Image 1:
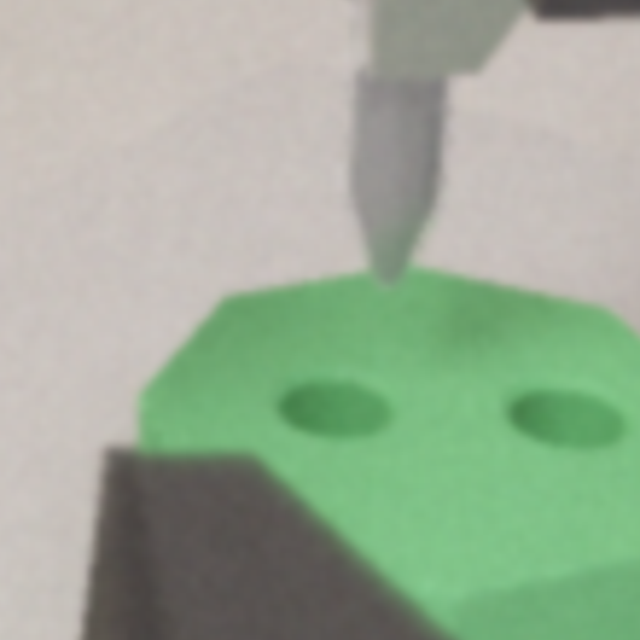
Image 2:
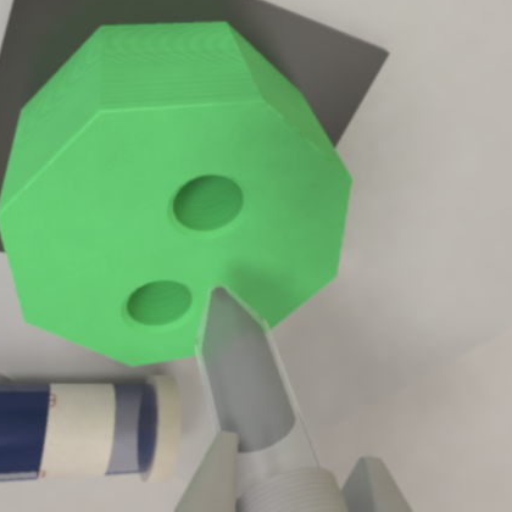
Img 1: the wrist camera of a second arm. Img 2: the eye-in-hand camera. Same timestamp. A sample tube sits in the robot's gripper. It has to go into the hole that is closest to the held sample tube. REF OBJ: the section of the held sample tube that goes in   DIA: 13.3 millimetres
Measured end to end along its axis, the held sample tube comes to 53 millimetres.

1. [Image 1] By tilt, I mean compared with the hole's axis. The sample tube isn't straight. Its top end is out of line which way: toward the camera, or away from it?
away

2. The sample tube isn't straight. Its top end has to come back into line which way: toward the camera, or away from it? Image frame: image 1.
toward

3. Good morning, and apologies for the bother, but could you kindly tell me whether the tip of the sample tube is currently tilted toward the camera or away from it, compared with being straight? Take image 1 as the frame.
Toward

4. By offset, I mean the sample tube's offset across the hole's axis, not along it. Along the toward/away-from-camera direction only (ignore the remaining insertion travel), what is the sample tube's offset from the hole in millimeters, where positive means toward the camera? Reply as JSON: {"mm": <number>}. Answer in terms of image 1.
{"mm": -1.5}

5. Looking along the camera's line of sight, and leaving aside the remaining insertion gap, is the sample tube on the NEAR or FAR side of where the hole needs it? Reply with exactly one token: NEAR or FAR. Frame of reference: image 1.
FAR

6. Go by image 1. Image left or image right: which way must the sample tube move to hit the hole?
Image left

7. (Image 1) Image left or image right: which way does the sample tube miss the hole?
Image right
